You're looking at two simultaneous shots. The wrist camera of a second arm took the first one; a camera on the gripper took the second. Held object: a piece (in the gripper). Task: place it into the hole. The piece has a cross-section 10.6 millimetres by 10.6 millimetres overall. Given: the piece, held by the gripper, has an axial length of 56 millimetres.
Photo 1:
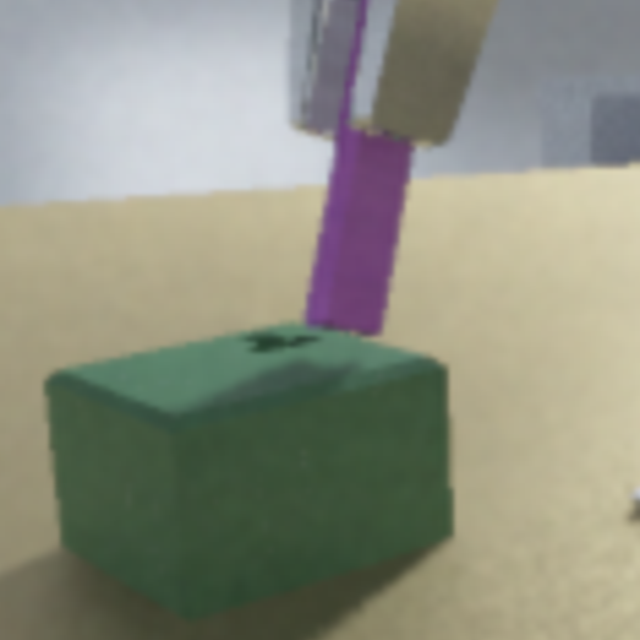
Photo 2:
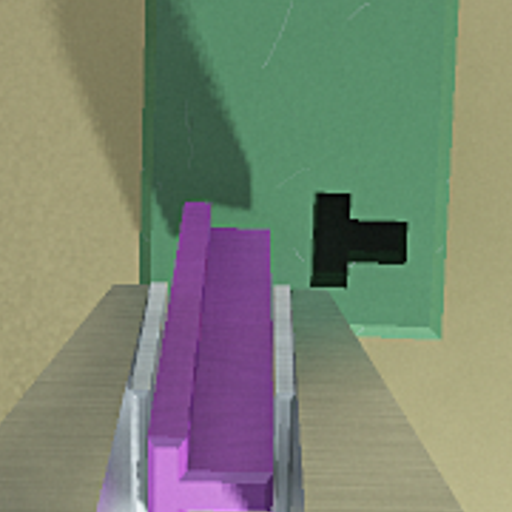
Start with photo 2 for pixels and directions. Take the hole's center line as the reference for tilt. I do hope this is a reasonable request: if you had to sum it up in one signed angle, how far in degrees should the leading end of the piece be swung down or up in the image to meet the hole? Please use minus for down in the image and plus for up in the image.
-20°
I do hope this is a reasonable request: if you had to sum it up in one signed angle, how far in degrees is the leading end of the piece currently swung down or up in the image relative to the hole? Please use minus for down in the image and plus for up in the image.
+20°
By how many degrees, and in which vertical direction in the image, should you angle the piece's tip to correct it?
20° down
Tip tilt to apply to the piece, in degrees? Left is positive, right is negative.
-4°
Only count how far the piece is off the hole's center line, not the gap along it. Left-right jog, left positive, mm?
-16.4 mm
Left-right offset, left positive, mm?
16.4 mm
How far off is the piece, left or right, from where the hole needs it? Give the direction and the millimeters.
16.4 mm left
